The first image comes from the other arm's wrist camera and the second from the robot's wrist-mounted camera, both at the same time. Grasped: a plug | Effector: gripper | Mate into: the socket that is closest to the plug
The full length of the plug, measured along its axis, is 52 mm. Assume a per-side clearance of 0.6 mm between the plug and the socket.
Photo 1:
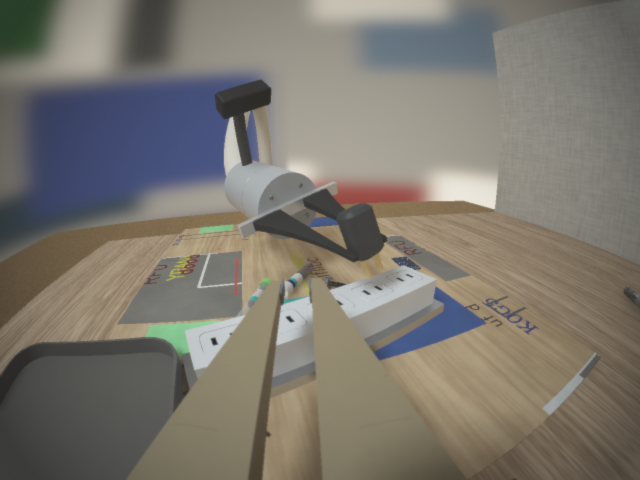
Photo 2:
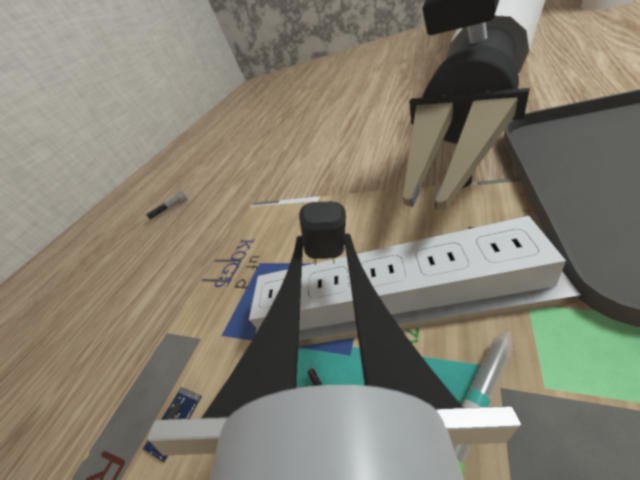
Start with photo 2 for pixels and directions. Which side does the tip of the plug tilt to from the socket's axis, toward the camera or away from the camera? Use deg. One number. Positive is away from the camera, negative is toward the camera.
17
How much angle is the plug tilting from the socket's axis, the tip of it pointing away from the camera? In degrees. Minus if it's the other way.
17
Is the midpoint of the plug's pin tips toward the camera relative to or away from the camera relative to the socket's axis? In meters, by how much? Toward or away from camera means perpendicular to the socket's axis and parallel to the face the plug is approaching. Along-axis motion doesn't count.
away, 0.0032 m
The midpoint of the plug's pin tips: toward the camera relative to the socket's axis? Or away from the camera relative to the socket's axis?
away
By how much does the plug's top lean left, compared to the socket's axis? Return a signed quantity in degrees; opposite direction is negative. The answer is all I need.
-11
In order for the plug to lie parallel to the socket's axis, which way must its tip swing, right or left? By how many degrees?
right, 11 degrees
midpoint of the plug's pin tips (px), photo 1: (374, 273)
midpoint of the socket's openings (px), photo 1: (372, 290)
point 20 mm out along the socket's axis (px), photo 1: (374, 267)
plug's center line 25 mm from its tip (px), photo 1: (364, 243)
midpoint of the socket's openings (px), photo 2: (327, 281)
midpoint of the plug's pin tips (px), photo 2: (324, 260)
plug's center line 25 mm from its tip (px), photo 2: (323, 240)
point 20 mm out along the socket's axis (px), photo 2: (319, 264)
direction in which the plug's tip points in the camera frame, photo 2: [0.04, 0.58, 0.82]
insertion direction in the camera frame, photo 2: [0.32, 0.69, 0.65]
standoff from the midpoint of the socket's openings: 0.0176 m
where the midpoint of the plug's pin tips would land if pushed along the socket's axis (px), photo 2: (332, 276)
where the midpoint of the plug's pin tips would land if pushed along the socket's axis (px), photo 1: (373, 293)
